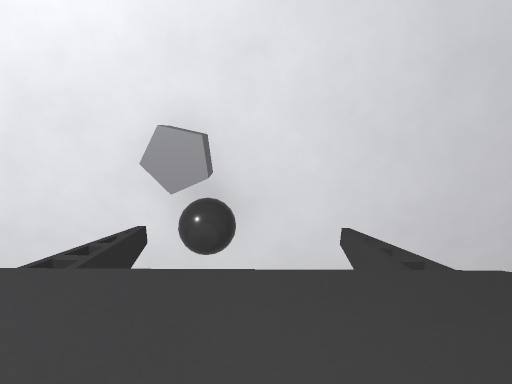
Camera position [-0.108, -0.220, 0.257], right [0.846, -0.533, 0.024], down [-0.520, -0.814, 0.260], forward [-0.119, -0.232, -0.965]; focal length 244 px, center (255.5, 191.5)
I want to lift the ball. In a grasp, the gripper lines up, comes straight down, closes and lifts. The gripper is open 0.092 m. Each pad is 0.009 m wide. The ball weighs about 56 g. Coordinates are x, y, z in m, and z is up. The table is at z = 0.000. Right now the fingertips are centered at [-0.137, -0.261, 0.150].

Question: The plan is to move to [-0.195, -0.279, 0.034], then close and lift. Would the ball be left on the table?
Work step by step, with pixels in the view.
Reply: Open fingertips: [159, 227] and [254, 228]
Their height above the table: 0.034 m
Way in: clear.
The fingers overlap it by 0.022 m from their tips.
Width at the pads: 0.054 m
Once gripped, the pads press on it about 10° from head-on.
Weight: about 56 g
Center of mass: [207, 225], 0.001 m horizontally from the middle of where it's gripped
The pads can hold that.
Answer: No

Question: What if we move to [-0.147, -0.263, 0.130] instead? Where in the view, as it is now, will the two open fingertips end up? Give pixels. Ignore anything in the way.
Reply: [148, 232] and [313, 233]

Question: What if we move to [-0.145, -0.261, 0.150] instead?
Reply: [133, 242] and [325, 244]

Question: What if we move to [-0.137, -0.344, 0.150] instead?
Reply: [242, 351] and [407, 350]

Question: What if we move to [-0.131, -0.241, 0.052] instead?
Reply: [184, 162] and [294, 164]
